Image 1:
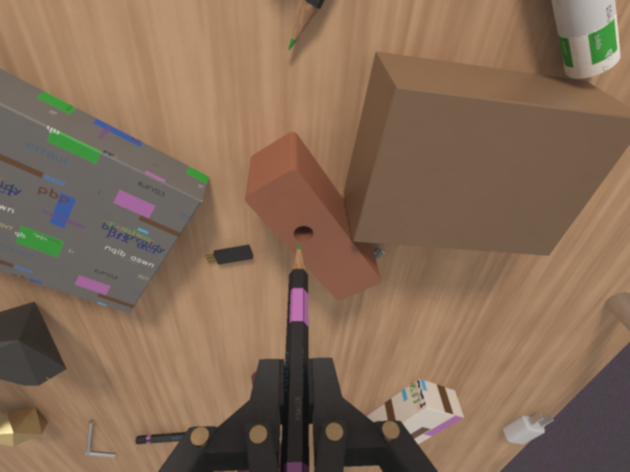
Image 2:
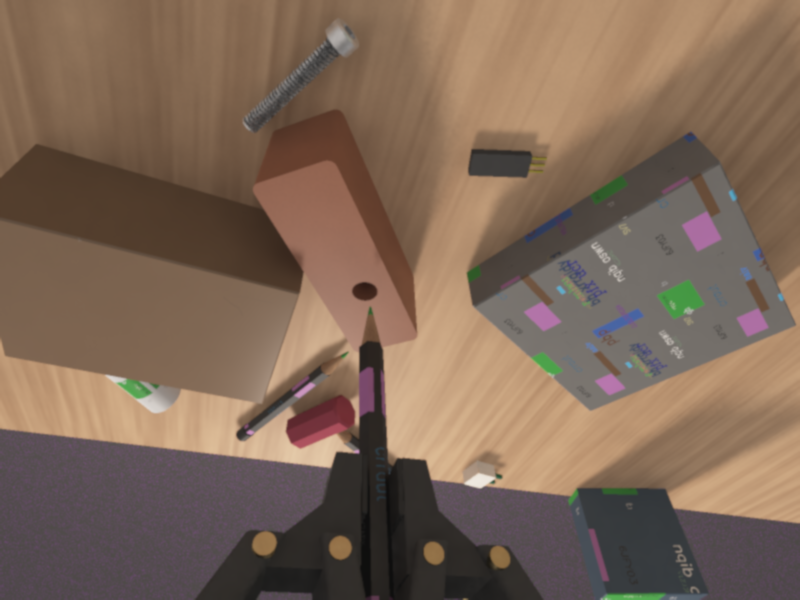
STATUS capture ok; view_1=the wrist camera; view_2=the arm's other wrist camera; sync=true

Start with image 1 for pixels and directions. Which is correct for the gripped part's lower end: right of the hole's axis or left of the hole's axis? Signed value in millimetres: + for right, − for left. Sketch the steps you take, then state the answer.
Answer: Leading end at (299, 244), hole at (303, 233)
Gap along the axis ≈ 7.3 mm
Pushed straight in, it lands at (298, 233)
Its miss has a component of 4.7 px left
Scale that way ≈ 2.22 px/mm
Offset = 4.7 / 2.22 = 2.1 mm
So: -2.1
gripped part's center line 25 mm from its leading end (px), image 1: (298, 287)
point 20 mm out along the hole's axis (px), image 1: (305, 264)
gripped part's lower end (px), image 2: (370, 307)
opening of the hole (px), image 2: (364, 291)
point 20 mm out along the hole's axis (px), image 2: (363, 334)
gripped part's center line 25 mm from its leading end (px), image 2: (371, 365)
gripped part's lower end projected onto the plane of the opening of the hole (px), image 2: (370, 292)

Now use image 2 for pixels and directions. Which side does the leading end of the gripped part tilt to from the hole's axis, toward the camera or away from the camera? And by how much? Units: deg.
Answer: 0 degrees
